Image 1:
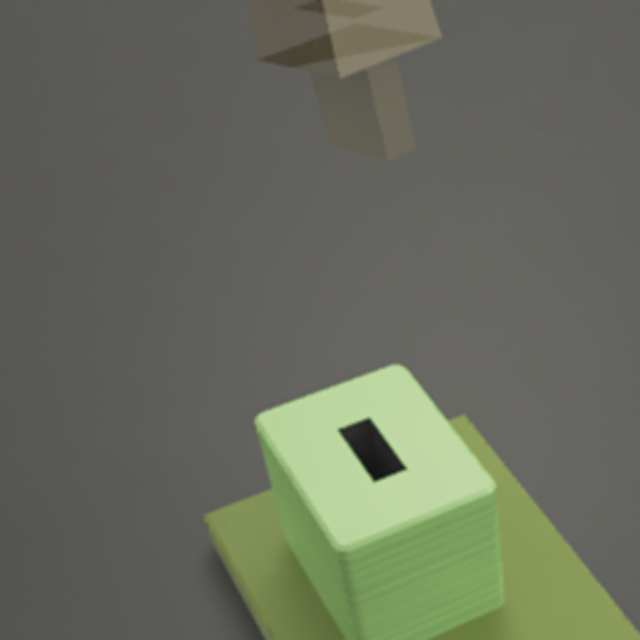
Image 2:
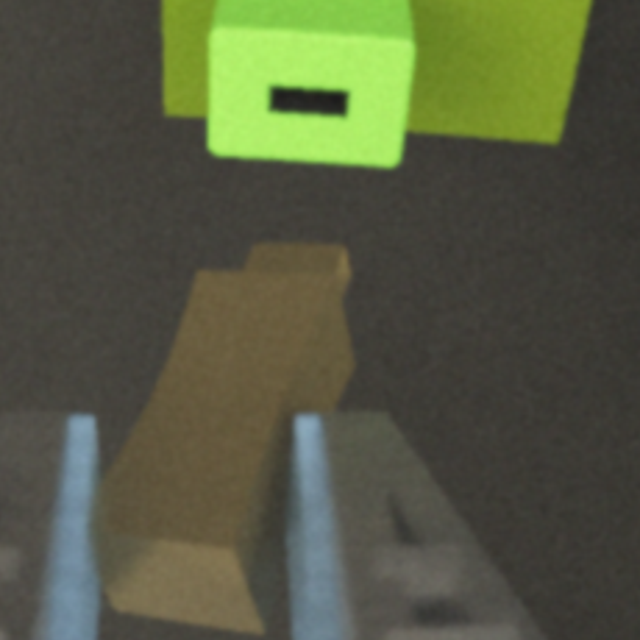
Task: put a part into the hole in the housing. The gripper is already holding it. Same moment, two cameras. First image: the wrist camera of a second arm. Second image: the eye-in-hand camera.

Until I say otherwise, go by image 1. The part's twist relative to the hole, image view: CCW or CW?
CCW
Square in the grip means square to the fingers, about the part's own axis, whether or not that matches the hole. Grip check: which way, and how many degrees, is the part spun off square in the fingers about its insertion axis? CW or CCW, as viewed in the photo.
CCW 15°
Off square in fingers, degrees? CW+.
-15°
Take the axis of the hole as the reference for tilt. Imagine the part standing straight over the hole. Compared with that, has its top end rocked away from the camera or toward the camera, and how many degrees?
Away from the camera, 12 degrees.
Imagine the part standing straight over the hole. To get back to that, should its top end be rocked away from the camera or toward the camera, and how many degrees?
Toward the camera, 12 degrees.
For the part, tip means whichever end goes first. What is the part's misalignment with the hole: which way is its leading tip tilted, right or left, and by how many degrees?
Right, 5 degrees
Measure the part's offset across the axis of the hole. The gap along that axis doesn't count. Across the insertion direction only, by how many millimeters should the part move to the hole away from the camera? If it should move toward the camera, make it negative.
-1.6 mm
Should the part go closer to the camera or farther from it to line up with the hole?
Closer
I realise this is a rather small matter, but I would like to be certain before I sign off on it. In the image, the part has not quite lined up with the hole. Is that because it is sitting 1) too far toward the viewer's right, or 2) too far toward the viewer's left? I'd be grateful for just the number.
1
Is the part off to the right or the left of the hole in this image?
The right
